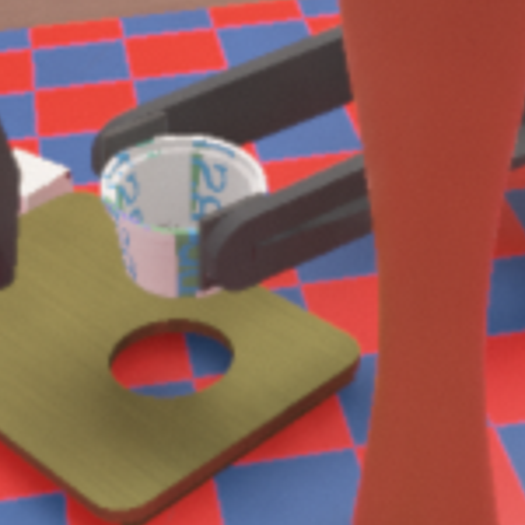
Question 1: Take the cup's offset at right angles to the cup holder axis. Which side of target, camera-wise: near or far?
Near.

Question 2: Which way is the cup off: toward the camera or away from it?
Toward the camera, 2.1 mm.

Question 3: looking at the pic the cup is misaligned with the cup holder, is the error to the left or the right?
to the right

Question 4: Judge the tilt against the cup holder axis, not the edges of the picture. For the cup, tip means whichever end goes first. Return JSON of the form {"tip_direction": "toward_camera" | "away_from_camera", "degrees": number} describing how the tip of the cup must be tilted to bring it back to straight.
{"tip_direction": "toward_camera", "degrees": 5.9}

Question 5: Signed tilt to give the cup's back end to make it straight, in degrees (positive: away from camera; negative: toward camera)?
+5.9°

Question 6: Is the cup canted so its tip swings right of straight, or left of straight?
Left

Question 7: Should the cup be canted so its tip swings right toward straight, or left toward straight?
Right
